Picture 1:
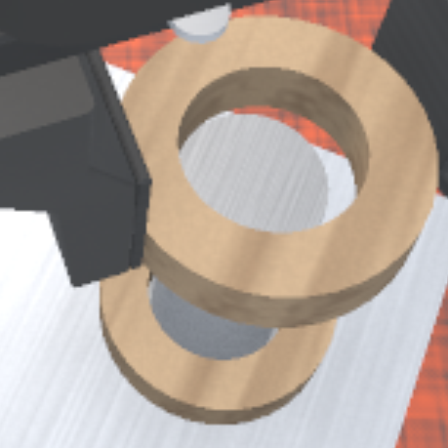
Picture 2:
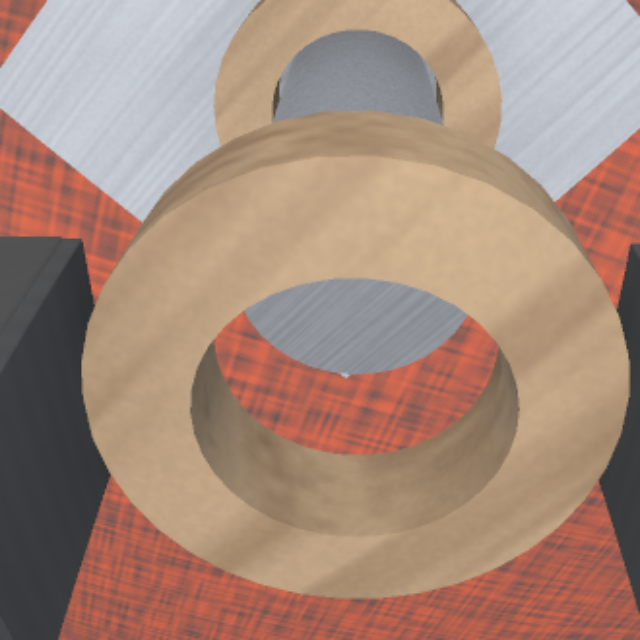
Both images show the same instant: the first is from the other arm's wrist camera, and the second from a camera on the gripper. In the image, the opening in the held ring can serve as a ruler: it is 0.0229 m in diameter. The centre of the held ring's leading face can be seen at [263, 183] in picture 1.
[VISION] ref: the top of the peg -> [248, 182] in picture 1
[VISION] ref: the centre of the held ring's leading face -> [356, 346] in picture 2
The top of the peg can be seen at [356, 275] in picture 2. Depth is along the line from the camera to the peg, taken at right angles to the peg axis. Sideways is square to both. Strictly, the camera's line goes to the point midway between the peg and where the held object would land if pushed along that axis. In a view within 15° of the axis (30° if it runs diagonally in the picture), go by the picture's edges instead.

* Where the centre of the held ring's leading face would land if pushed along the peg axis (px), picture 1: [257, 202]
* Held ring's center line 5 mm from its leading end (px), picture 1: [268, 164]
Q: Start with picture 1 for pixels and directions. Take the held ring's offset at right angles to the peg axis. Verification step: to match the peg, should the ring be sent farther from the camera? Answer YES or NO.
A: YES
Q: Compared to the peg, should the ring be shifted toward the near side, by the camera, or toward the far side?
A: Toward the far side, 2.4 mm.
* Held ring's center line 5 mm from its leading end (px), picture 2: [355, 383]
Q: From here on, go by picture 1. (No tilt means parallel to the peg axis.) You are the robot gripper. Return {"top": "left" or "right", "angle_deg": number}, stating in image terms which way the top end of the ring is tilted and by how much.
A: {"top": "left", "angle_deg": 2}
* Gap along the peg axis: 6.0 mm
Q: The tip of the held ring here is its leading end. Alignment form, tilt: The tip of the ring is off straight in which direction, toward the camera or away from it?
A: The tip is off straight by 2° toward the camera.
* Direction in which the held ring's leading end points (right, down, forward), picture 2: [0.01, -0.46, 0.89]
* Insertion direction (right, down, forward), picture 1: [0.06, 0.53, 0.85]
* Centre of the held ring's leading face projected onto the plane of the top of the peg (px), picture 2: [356, 305]
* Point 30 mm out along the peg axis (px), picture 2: [354, 560]
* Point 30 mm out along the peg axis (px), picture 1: [281, 70]
